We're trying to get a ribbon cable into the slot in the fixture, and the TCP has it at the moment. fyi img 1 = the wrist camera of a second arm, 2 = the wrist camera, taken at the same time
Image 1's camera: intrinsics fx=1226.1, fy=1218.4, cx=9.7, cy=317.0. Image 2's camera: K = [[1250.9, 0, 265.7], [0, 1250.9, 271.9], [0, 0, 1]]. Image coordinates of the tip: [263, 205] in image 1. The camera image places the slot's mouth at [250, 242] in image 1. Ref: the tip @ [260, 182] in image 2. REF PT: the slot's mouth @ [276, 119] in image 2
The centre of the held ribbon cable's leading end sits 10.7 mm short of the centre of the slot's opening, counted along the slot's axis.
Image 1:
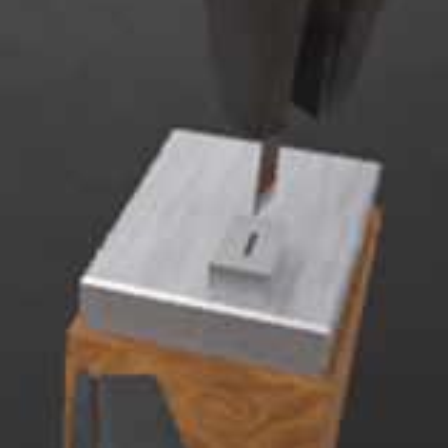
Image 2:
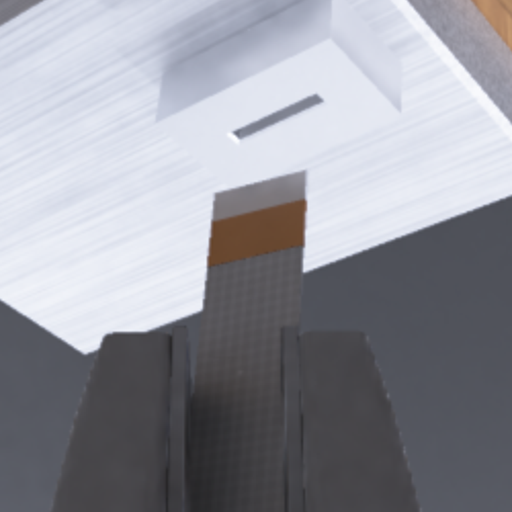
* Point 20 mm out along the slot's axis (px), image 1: [260, 168]
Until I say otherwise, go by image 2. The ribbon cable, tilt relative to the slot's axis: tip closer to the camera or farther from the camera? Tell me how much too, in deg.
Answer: Closer, 0.3°
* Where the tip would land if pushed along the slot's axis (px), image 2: [267, 110]
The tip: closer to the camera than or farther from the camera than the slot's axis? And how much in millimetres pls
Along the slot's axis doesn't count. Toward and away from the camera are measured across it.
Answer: Closer, 1 mm
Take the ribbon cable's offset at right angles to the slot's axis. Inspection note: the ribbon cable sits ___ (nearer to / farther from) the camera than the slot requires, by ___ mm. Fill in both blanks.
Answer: Nearer to, 1 mm
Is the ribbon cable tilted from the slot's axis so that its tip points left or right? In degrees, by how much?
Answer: Left, 0.2°
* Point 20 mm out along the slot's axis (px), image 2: [264, 260]
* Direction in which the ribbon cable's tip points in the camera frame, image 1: [0.01, 0.81, 0.58]
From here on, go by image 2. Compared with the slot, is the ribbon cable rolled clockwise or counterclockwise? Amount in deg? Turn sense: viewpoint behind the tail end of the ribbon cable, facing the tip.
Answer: Clockwise, 11.2°
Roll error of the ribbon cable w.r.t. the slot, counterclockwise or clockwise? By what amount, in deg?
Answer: Clockwise, 11.2°
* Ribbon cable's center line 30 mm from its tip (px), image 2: [240, 428]
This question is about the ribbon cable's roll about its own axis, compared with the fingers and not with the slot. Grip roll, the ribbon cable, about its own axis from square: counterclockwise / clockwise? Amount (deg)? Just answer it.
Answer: Counterclockwise, 27.0°
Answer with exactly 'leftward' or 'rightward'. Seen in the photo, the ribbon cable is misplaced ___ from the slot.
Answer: leftward
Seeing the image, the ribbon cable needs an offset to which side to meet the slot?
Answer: The right
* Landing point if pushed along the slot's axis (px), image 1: [258, 244]
